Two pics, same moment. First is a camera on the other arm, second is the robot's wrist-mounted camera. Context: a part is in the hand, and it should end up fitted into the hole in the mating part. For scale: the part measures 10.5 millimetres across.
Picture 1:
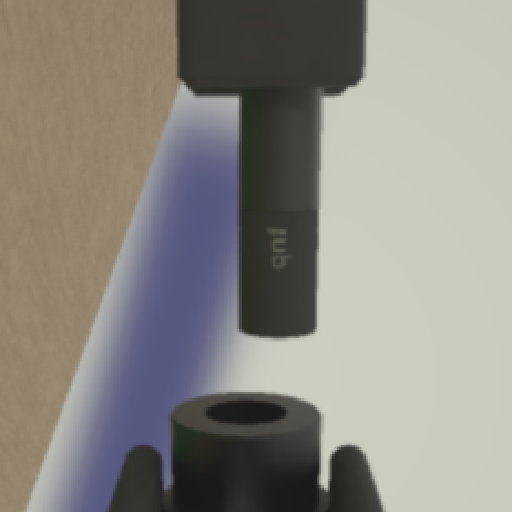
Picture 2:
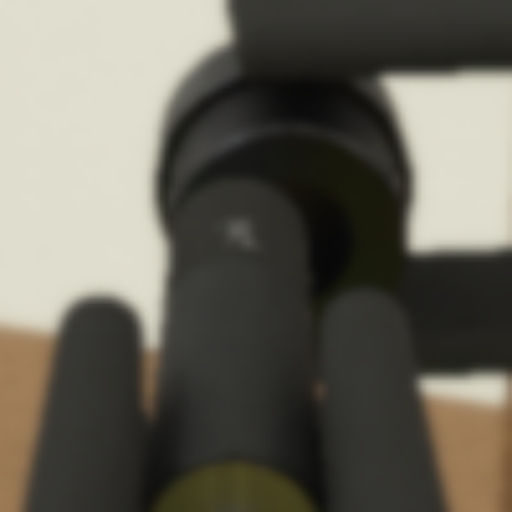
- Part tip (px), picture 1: (277, 331)
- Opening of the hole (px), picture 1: (246, 411)
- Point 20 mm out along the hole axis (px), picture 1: (246, 259)
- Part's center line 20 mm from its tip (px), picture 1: (279, 177)
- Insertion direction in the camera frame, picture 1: [0.00, 0.97, 0.26]
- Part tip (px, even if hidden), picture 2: (237, 241)
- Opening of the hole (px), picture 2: (288, 242)
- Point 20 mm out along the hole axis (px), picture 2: (296, 347)
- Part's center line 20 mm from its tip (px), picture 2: (236, 352)
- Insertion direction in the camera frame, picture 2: [-0.01, -0.28, 0.96]
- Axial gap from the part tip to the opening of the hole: 0.99 cm
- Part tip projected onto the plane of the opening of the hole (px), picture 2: (236, 195)
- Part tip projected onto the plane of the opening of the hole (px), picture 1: (276, 402)
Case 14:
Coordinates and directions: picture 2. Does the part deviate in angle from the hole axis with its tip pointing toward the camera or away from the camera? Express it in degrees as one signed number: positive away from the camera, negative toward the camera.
+0.4
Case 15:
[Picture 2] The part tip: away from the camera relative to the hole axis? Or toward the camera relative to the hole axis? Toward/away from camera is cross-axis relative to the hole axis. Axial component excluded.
Toward
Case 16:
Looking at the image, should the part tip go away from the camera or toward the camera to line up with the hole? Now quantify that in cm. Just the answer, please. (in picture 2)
0.43 cm away
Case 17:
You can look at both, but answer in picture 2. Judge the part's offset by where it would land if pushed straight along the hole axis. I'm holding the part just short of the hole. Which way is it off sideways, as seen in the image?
Left.
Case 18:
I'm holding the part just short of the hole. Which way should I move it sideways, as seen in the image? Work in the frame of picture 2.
Right.
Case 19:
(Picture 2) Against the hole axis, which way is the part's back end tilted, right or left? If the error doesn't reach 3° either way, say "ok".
ok
